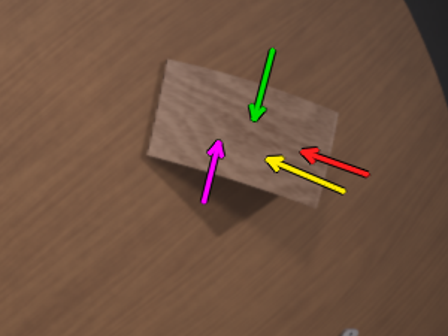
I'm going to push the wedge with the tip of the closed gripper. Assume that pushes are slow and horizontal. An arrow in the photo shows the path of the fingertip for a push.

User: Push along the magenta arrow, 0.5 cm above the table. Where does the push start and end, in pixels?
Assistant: From (203, 201) to (218, 142)

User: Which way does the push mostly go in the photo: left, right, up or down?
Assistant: up

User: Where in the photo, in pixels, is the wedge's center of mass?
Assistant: (260, 138)

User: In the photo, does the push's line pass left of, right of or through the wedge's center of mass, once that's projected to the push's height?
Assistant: Left of it

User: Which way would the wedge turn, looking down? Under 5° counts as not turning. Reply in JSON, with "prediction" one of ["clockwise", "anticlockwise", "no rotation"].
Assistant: {"prediction": "clockwise"}
